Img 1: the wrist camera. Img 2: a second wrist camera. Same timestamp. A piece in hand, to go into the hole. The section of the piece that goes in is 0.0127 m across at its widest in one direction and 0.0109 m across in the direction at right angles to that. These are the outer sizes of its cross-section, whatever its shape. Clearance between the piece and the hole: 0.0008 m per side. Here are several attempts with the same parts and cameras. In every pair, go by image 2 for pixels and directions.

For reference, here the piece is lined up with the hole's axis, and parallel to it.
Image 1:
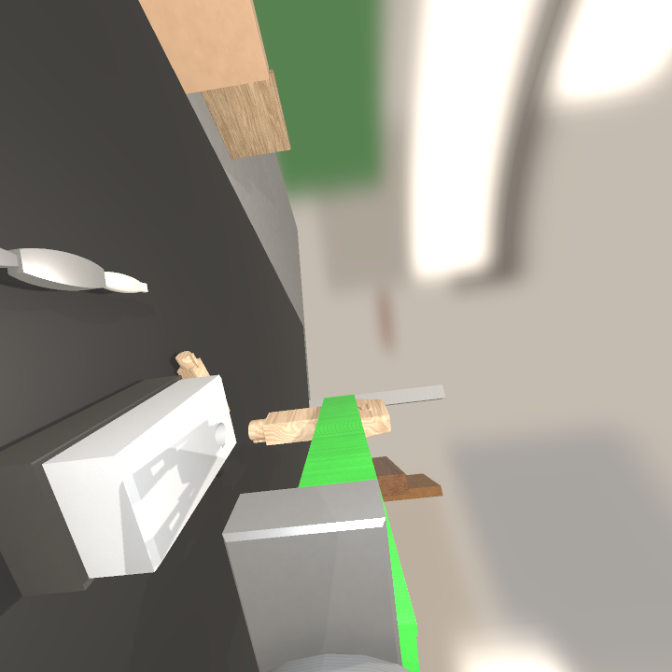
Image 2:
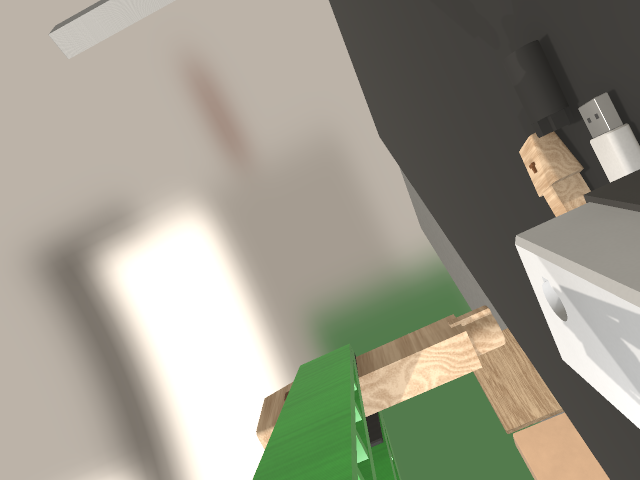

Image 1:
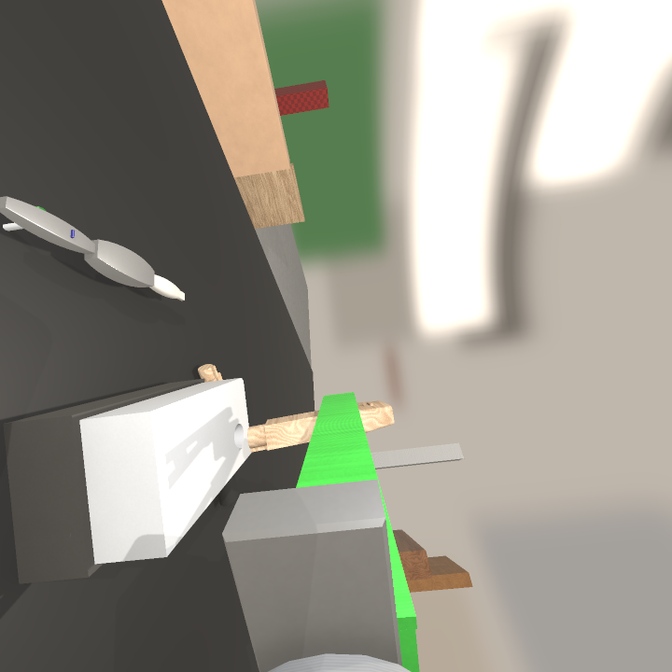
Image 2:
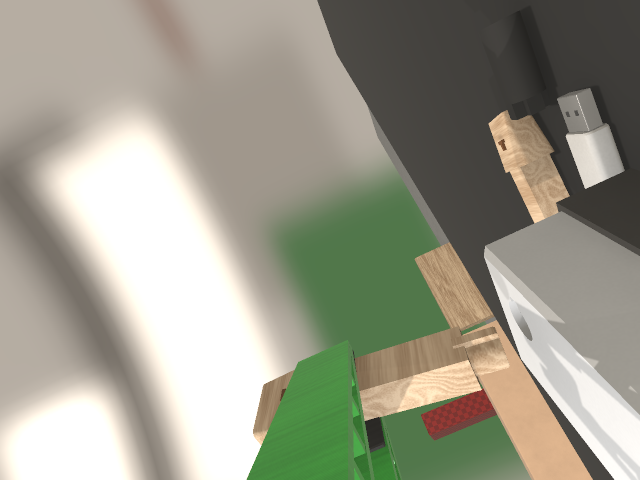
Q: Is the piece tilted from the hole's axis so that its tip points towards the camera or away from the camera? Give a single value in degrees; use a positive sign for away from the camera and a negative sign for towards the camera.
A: -9
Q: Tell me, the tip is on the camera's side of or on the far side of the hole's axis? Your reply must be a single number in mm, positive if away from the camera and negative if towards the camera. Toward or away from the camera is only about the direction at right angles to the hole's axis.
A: -5
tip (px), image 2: [502, 347]
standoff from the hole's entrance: 9 mm
